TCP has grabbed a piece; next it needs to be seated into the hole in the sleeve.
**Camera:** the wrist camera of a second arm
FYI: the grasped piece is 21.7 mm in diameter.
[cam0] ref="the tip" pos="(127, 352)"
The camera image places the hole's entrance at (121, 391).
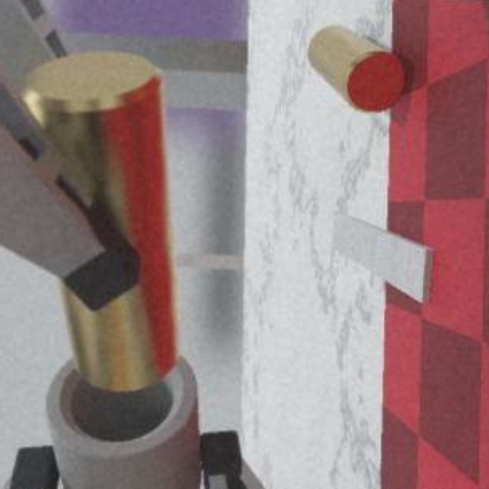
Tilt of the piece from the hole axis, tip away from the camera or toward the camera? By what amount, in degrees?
away, 1°
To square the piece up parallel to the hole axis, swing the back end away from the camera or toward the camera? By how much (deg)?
away, 1°
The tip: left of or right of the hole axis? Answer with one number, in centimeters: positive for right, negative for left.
0.23
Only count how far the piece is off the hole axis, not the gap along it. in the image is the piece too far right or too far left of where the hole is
too far right
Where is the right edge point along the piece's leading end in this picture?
(174, 344)
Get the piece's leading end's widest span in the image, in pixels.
96 px
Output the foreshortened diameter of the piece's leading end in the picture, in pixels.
70 px
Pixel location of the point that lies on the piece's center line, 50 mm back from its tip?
(98, 130)
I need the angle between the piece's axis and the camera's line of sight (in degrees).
44°
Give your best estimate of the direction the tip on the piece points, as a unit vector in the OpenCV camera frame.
[0.05, 0.85, 0.53]
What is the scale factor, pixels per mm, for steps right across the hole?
4.8
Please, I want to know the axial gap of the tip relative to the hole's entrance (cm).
1.03 cm
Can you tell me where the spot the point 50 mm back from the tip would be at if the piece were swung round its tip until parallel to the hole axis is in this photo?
(99, 128)
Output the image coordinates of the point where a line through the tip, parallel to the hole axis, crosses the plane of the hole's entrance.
(132, 387)
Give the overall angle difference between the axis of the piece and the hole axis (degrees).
1°
